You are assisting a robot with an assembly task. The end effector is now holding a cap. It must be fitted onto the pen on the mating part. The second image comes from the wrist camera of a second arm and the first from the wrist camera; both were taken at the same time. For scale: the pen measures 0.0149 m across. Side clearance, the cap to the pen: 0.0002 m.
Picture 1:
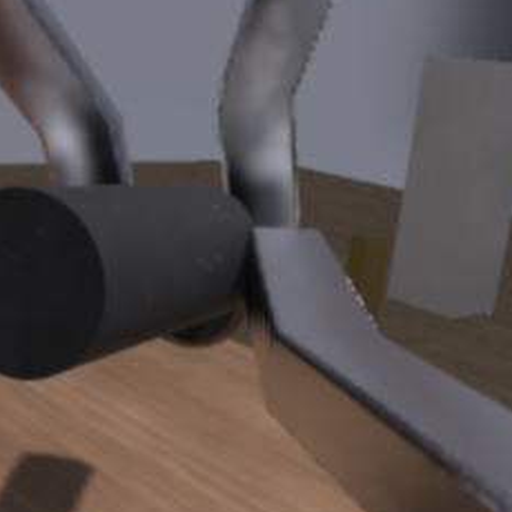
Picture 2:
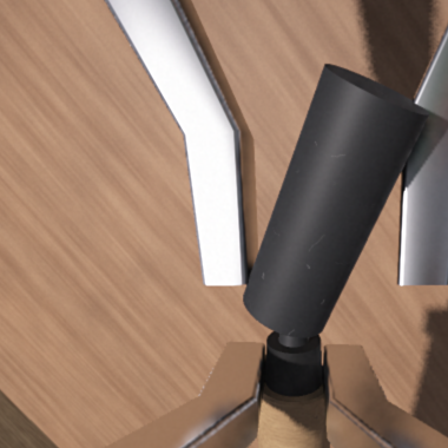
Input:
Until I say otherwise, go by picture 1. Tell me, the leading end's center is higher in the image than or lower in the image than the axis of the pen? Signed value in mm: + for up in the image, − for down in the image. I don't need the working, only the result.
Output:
8.6
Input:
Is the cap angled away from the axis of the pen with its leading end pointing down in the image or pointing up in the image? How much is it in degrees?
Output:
Down, 1.1°
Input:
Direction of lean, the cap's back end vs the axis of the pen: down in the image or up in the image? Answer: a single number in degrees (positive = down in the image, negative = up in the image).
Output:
-1.1
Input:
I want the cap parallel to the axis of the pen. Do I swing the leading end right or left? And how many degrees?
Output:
Left, 21.4°
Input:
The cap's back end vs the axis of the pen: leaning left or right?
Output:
Left
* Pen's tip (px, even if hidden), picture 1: [192, 308]
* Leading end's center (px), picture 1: [196, 251]
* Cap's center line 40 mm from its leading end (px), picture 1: [47, 279]
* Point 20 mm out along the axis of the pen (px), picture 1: [187, 333]
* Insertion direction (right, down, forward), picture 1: [0.06, -0.16, 0.98]
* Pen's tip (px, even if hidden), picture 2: [293, 310]
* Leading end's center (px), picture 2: [284, 311]
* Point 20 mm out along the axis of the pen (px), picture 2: [293, 225]
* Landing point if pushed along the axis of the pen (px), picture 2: [284, 326]
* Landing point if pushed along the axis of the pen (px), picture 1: [197, 249]
